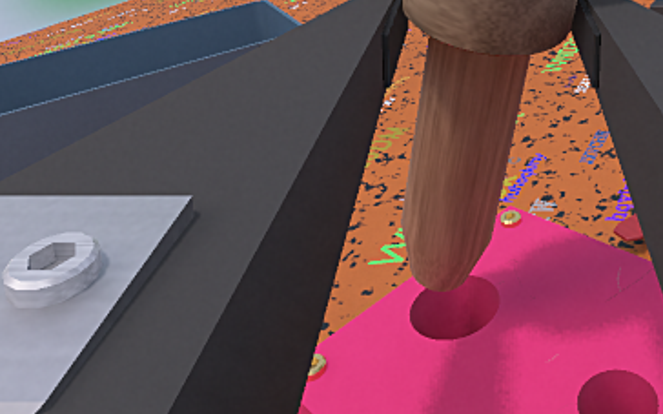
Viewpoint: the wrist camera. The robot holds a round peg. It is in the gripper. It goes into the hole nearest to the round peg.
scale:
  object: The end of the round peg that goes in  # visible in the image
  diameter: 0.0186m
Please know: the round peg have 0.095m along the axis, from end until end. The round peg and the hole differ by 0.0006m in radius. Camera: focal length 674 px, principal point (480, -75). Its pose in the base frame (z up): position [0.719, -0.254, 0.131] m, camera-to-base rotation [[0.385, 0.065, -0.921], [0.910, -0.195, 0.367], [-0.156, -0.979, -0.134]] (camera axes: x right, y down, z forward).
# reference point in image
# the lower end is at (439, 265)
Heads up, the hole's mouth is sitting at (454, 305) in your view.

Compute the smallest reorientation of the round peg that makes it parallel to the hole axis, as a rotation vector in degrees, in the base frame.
[12, -18, 0]
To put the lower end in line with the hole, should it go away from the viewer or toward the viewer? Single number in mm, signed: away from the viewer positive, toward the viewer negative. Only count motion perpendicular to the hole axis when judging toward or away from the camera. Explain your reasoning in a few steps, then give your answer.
Lower end at (439, 265), hole at (454, 305)
Gap along the axis ≈ 13.2 mm
Pushed straight in, it lands at (450, 323)
Its miss has a component of 16.2 px toward the viewer
Scale that way ≈ 3.23 px/mm
Offset = 16.2 / 3.23 = 5.0 mm
Answer: 5.0
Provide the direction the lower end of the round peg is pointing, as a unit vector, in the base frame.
[-0.31, -0.20, -0.93]
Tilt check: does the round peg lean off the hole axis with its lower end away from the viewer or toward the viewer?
Away
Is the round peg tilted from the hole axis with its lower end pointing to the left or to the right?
Left
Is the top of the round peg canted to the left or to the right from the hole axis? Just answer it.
Right
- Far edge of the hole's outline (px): (449, 277)
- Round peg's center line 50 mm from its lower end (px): (477, 56)
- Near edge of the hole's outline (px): (460, 338)
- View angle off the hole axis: 54°
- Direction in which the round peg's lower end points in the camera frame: [-0.16, 0.93, 0.34]
